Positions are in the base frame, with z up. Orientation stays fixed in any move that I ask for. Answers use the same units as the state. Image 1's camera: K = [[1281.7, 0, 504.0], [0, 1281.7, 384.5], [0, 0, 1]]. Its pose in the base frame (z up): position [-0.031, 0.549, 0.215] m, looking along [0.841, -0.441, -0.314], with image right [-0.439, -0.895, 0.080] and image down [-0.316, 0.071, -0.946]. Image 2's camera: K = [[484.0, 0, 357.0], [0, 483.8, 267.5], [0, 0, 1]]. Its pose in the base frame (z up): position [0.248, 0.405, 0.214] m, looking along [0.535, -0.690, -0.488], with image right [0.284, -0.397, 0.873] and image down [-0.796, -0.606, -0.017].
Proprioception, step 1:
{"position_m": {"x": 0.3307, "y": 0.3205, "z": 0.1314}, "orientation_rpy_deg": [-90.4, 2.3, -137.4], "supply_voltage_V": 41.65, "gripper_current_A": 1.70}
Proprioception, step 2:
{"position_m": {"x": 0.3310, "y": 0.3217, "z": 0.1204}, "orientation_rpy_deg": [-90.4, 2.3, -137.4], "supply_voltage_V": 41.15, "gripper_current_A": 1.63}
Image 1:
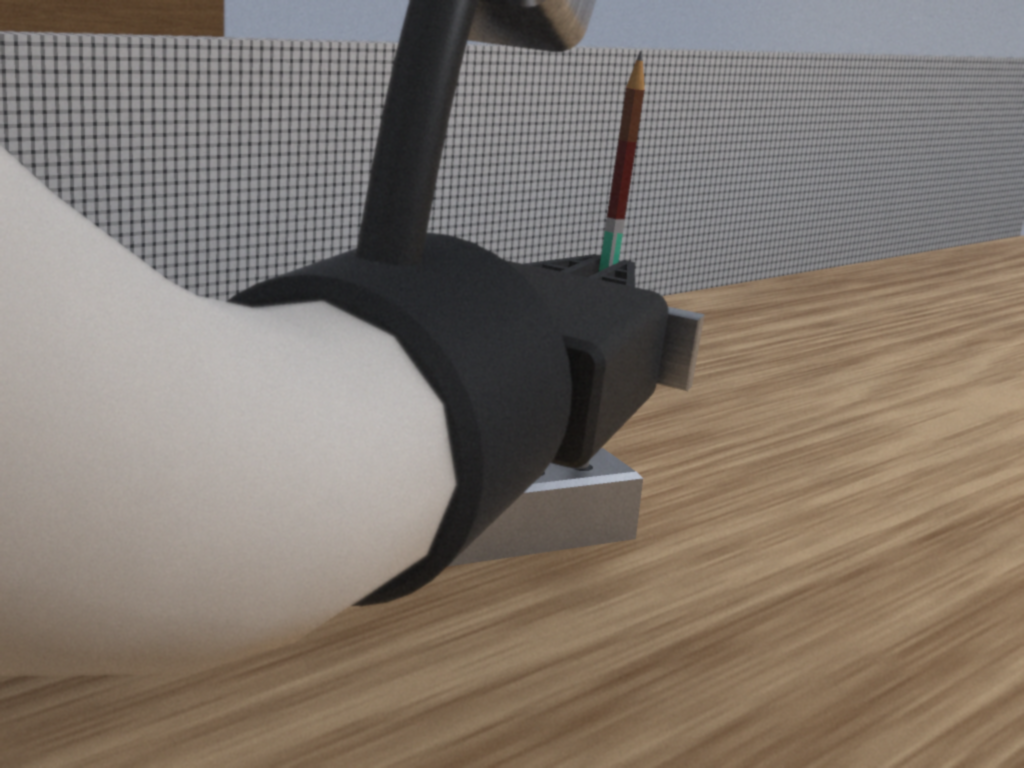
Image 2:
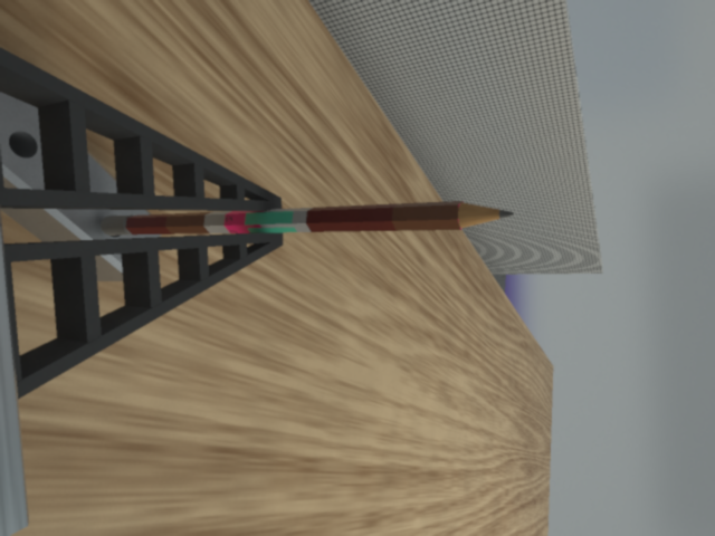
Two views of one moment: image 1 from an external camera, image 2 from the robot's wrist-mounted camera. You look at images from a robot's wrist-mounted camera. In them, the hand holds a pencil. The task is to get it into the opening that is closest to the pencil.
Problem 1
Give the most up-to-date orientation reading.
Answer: [-90.4, 2.3, -137.4]
